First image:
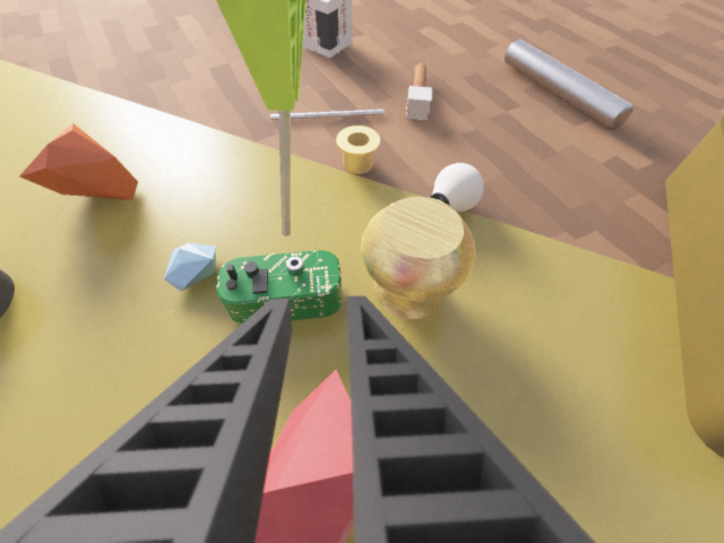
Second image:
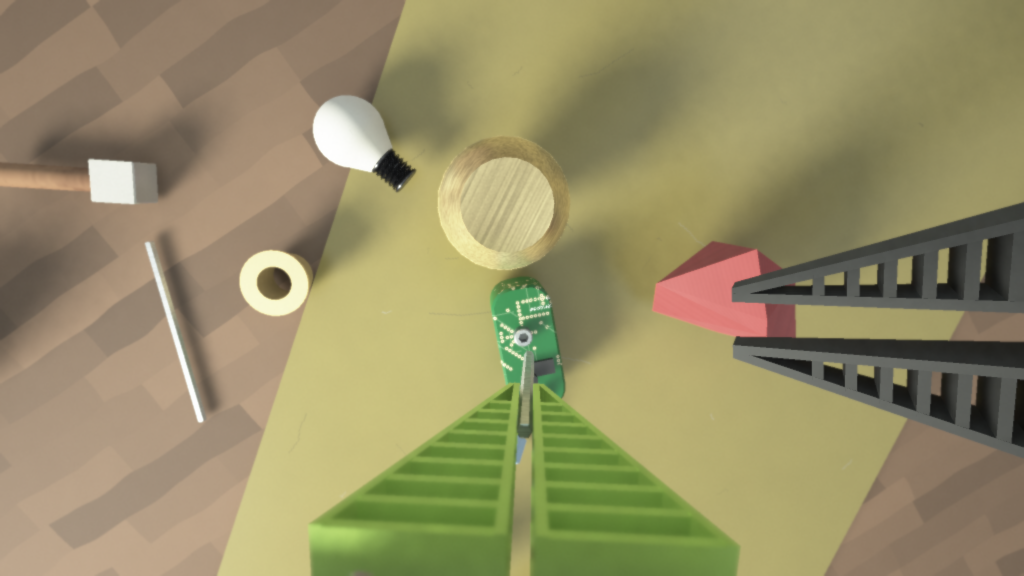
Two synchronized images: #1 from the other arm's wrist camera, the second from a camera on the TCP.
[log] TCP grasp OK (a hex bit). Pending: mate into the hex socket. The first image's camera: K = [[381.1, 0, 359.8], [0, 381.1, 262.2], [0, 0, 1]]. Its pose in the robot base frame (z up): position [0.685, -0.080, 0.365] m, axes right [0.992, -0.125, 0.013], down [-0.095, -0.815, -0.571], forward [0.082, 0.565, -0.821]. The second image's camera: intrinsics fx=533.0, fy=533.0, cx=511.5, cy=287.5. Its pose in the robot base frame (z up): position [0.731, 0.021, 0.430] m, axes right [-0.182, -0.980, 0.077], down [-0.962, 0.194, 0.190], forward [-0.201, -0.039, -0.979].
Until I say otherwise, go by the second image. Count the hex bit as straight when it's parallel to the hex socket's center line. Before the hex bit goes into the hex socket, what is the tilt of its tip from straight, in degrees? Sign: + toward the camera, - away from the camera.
-8°
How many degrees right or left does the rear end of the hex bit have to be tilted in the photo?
4° right.
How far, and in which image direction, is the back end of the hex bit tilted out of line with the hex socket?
4° to the left
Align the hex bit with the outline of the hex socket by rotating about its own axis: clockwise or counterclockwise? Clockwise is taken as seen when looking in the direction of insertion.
counterclockwise
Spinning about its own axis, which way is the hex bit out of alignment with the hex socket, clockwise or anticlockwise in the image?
It's out clockwise.
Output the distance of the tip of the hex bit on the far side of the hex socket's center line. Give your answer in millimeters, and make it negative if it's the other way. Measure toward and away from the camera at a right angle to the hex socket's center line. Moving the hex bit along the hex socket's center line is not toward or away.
0.5
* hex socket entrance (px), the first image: [294, 262]
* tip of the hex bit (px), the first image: [286, 233]
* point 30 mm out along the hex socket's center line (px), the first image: [283, 213]
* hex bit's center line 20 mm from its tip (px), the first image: [285, 191]
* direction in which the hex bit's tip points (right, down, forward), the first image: [-0.13, 0.66, 0.74]
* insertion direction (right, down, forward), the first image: [-0.01, 0.57, 0.82]
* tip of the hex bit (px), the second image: [529, 354]
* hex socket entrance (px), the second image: [523, 337]
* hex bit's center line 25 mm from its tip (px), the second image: [528, 371]
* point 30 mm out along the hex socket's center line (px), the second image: [532, 363]
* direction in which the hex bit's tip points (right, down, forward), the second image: [0.05, -0.08, 1.00]
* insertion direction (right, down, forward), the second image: [-0.08, -0.19, 0.98]
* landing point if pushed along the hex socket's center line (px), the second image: [523, 339]
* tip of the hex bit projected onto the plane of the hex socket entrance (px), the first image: [293, 262]
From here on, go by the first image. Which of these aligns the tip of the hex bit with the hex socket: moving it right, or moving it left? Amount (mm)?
0.5 mm right
